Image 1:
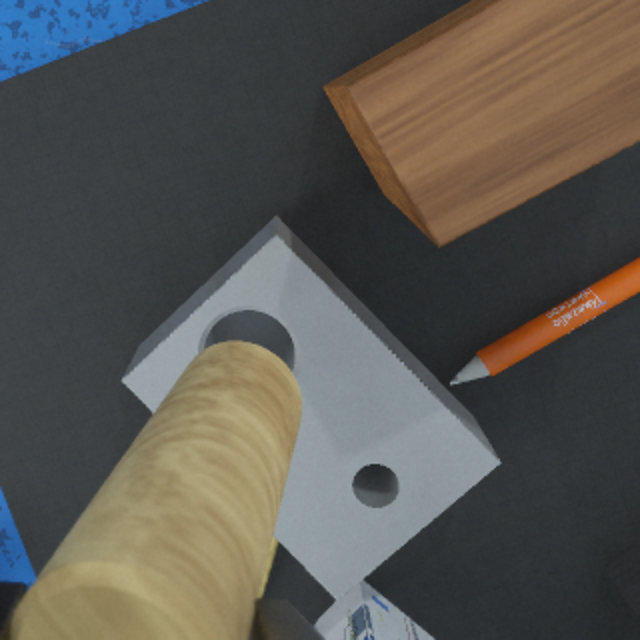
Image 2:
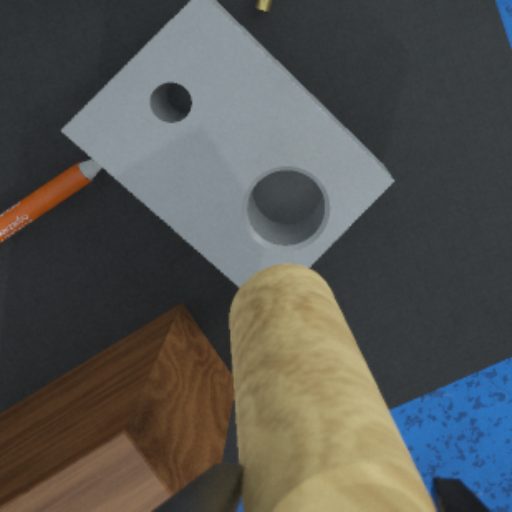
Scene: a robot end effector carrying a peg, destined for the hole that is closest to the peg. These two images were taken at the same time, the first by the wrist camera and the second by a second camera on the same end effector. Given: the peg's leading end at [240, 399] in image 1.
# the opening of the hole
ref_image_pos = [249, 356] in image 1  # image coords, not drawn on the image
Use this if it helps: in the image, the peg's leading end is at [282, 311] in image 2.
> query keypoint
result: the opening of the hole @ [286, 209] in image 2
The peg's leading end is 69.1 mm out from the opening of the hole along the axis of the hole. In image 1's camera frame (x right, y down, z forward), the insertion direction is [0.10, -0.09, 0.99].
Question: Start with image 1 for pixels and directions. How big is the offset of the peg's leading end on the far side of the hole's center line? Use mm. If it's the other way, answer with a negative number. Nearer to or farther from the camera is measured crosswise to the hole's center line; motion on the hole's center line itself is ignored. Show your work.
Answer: Image 1: leading end at [240, 399], hole at [249, 356]
Image 2: leading end at [282, 311], hole at [286, 209]
Let g be the gap along the axis, d the offset away from image 1's camera, and s the offset to the right in image 1
s ≈ -1.2 mm
In image 1 it looks 10.8 mm out along the axis: 0.34 g + 0.94 d + 0.01 s = 10.8
In image 2 it looks 31.1 mm out along the axis: 0.26 g - 0.97 d = 31.1
Solving: g = 69.2 mm, d = -13.5 mm
So: -13.5
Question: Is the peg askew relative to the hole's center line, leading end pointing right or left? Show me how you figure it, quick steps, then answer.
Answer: Leading end at [240, 399]
50 mm back along its center line: [194, 500]
If it were straight, that would be at [229, 505]
The difference has a component of 35.2 px left
At about 5.22 px/mm, that's 35.2 / 5.22 = 6.7 mm
Its back end leans asin(6.7 / 50) = 8° that way, so its leading end points right
So: Right
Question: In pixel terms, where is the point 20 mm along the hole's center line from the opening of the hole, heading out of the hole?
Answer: [246, 378]
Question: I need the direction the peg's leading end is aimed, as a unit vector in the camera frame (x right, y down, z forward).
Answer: [0.23, -0.08, 0.97]
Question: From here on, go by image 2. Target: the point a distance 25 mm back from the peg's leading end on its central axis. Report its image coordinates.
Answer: [292, 350]
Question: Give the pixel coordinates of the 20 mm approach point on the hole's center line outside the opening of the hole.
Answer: [285, 223]
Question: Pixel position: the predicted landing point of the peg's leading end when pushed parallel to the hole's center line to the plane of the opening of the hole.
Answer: [286, 241]
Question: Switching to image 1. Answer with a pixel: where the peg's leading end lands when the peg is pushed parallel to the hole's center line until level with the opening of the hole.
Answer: [249, 318]
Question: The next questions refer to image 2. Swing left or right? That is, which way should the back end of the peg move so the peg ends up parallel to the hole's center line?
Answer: Left
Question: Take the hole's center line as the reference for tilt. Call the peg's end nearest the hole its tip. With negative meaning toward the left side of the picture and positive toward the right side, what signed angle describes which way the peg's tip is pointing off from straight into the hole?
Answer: -8°
